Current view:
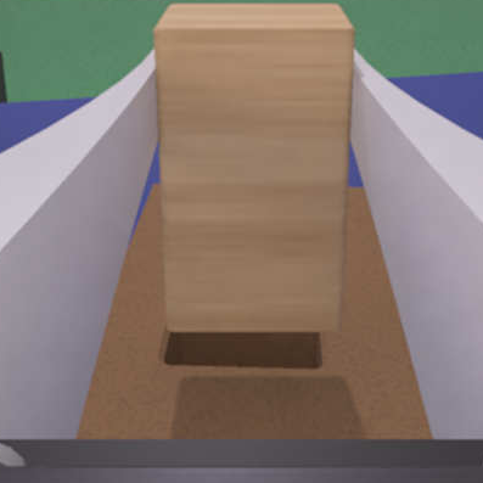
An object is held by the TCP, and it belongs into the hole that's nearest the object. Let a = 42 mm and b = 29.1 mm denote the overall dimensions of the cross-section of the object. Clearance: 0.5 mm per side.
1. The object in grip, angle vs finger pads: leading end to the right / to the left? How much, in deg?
0 degrees
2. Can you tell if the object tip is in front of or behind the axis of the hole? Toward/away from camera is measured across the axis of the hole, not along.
In front
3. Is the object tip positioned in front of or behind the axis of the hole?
In front
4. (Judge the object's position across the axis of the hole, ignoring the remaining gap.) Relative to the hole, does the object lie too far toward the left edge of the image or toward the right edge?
It lies too far toward the right edge.
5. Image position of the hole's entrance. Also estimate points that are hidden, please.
[245, 326]
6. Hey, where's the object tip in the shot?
[254, 296]
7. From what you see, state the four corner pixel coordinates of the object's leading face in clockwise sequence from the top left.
[180, 266], [327, 266], [340, 332], [168, 332]
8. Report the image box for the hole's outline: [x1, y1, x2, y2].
[161, 293, 323, 365]
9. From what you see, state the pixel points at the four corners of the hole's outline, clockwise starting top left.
[178, 293], [317, 296], [323, 365], [161, 361]
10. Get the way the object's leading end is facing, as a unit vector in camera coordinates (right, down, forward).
[0.00, 0.96, 0.29]
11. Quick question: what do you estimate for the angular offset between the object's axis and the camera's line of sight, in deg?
55 degrees
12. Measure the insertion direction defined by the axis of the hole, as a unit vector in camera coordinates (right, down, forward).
[0.00, 0.96, 0.29]
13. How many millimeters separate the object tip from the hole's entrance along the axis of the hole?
20 mm
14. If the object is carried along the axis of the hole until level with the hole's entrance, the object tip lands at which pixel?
[254, 362]
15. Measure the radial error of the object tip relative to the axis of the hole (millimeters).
15 mm
